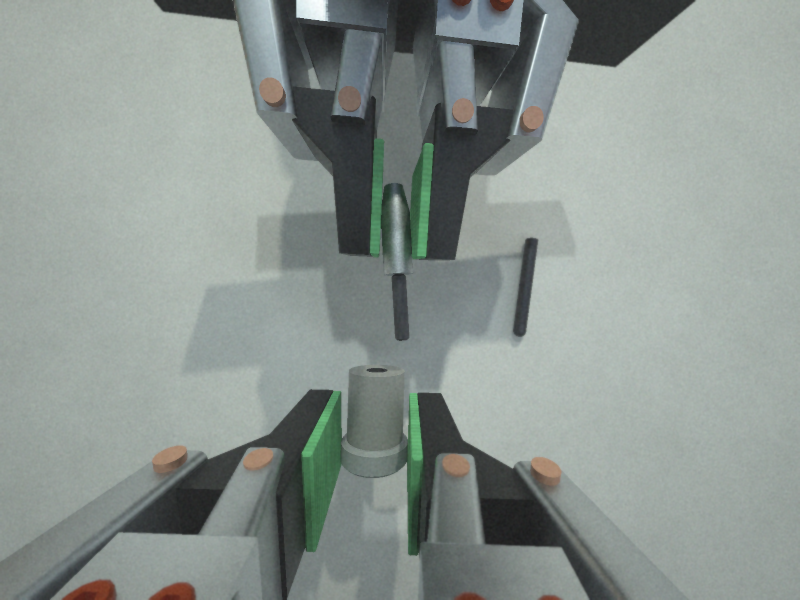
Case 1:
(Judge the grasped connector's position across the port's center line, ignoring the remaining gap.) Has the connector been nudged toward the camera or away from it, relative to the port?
Toward it
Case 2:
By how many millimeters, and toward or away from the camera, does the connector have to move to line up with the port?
5 mm away from the camera.
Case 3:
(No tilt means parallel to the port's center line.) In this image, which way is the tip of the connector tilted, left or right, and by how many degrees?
Right, 5 degrees
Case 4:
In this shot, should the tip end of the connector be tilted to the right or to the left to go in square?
It should be tilted to the left.
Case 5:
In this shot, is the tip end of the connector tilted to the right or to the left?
It's tilted to the right.
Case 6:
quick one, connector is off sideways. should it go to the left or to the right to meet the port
to the left
